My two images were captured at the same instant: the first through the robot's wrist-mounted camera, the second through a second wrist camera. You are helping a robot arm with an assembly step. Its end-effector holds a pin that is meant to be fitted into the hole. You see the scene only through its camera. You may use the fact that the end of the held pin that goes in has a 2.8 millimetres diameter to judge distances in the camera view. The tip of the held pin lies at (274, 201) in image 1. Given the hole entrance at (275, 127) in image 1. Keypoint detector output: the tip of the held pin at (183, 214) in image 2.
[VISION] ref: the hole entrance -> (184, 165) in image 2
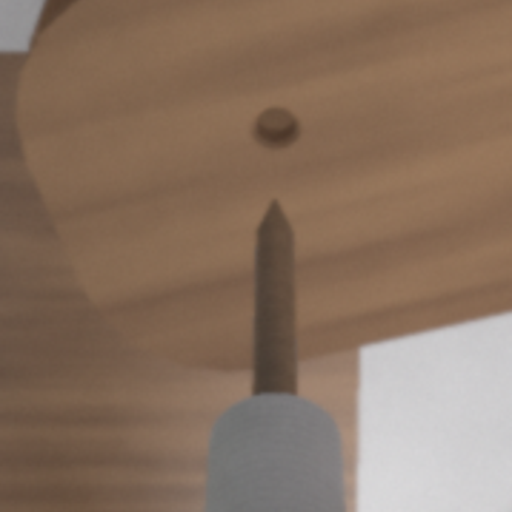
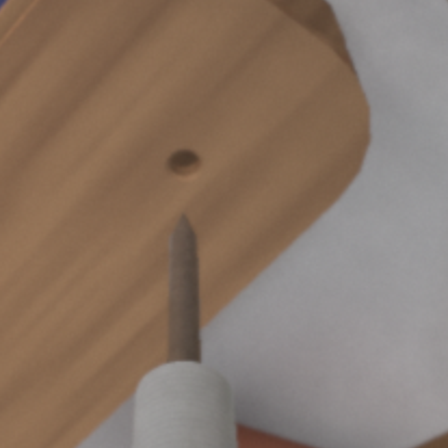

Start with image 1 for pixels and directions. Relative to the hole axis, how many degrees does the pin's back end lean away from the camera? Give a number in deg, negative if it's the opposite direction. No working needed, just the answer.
1
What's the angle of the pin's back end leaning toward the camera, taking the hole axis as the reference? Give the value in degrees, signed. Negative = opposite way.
-1
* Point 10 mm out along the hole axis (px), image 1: (275, 198)
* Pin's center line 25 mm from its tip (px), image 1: (275, 458)
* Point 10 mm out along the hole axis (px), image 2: (185, 221)
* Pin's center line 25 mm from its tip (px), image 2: (184, 410)
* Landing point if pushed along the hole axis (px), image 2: (182, 161)
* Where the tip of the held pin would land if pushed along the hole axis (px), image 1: (274, 132)
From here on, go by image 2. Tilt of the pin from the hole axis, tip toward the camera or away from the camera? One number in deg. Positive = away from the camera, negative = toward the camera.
0
